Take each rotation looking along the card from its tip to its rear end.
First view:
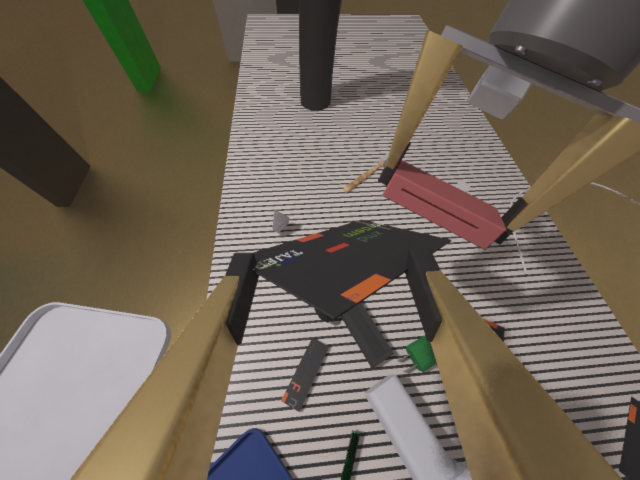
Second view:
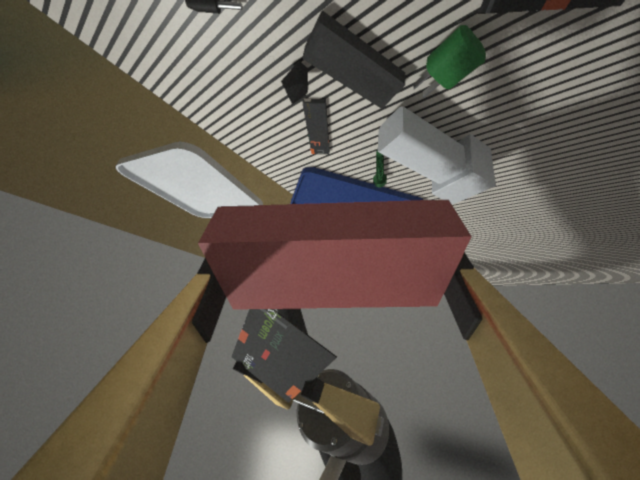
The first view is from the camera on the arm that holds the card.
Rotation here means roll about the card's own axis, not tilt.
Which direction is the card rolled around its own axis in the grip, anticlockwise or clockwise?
Anticlockwise

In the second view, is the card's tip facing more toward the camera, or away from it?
Toward
